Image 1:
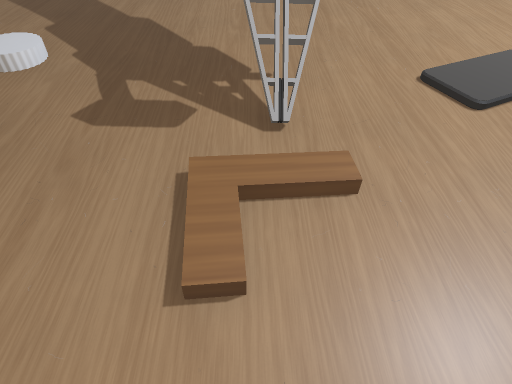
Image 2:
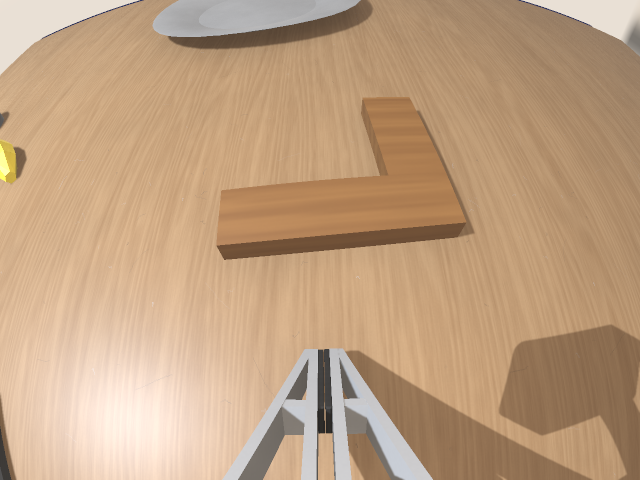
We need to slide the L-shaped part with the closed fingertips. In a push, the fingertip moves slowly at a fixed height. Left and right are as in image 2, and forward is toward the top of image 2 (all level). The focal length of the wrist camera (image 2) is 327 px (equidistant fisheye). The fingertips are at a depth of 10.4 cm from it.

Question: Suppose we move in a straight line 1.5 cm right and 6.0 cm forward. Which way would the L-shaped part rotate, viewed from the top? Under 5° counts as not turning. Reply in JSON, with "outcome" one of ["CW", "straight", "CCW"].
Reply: {"outcome": "straight"}
